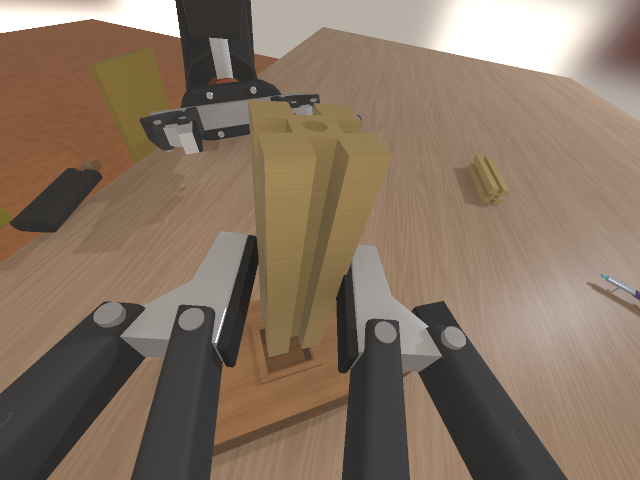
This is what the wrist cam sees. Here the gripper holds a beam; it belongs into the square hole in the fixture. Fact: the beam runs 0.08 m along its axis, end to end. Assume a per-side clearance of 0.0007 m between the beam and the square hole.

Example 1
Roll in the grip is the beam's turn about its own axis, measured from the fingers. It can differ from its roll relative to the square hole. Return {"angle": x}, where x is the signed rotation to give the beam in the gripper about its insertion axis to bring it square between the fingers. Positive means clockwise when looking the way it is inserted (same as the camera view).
{"angle": 18}

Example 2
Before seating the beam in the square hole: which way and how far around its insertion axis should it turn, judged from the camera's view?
counterclockwise 3°

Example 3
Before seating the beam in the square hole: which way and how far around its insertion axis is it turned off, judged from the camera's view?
clockwise 3°

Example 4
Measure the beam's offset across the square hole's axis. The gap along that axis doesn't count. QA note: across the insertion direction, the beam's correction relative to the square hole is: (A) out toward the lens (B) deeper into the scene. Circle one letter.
B

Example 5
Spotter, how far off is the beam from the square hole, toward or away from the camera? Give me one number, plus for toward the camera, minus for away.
+3 mm

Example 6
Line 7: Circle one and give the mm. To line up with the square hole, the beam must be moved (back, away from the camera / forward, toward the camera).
Back, away from the camera, 3 mm

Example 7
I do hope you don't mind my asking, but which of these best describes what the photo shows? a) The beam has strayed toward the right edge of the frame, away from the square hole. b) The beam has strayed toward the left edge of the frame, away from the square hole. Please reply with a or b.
a

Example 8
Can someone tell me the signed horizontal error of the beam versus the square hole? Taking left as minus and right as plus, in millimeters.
+1 mm
